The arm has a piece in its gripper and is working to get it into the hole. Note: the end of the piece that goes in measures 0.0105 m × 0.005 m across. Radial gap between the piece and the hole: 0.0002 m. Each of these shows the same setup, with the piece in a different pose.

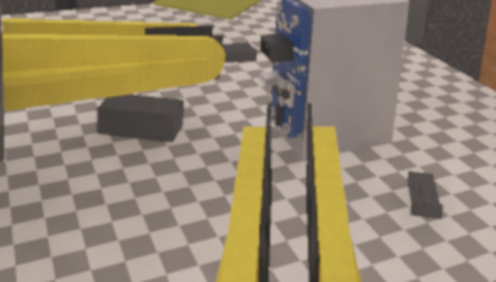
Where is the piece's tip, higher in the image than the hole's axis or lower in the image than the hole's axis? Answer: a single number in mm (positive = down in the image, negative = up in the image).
+0.7
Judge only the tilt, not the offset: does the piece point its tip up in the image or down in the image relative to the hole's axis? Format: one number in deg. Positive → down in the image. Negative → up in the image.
+3

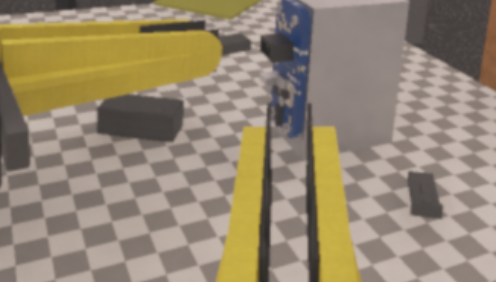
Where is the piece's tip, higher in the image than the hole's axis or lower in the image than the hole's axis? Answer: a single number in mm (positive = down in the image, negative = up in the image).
-4.1
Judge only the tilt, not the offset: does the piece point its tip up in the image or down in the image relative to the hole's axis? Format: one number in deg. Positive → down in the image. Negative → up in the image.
-4

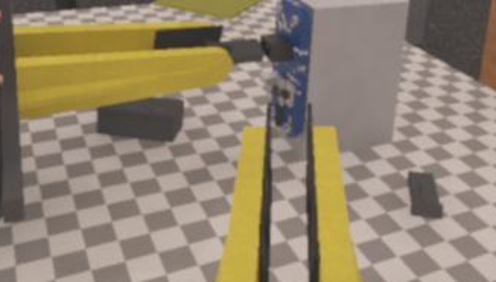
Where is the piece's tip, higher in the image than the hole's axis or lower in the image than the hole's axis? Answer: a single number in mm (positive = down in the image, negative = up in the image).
+0.1
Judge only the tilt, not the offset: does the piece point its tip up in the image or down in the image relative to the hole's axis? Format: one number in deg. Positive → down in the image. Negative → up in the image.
0

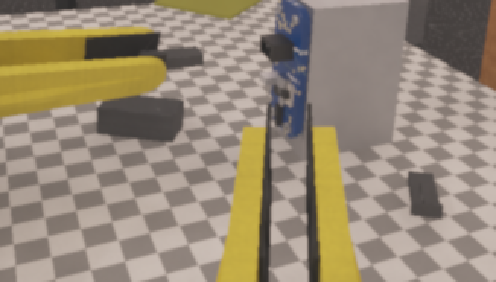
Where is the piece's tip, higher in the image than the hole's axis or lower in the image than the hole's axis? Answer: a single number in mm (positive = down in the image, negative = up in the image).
-0.1
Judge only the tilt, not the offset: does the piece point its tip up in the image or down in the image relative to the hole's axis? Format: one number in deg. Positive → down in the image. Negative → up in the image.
0

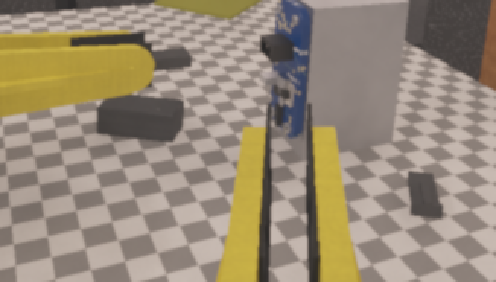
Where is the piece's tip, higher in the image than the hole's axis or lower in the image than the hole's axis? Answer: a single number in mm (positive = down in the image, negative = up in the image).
0.0
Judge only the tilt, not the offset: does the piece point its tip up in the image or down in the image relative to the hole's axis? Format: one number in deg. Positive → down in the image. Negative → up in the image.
0

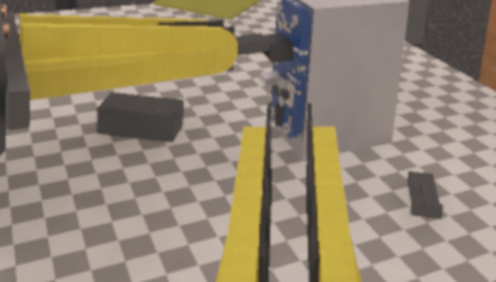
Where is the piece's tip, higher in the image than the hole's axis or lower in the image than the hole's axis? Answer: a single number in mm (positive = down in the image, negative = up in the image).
-3.2
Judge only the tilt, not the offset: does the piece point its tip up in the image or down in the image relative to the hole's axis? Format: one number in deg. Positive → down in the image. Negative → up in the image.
-3

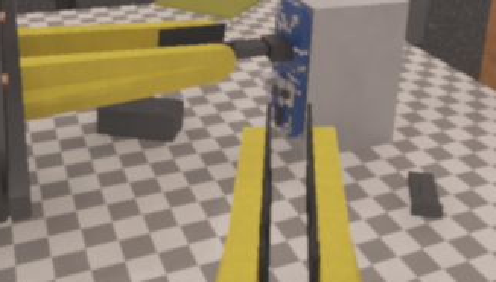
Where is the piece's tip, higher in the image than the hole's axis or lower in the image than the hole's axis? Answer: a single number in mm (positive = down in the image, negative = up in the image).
-1.0
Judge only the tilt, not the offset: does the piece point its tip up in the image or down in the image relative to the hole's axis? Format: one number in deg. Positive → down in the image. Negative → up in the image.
-1

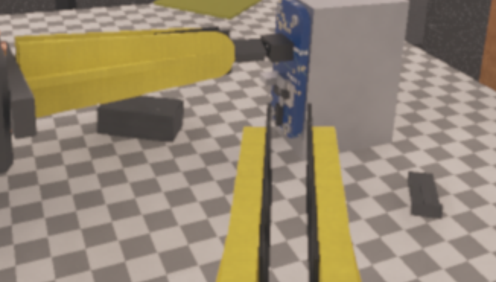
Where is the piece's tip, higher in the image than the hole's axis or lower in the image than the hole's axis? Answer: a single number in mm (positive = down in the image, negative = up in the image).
+0.1
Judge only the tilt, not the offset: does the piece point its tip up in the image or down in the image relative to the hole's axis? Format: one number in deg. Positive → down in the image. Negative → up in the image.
+2
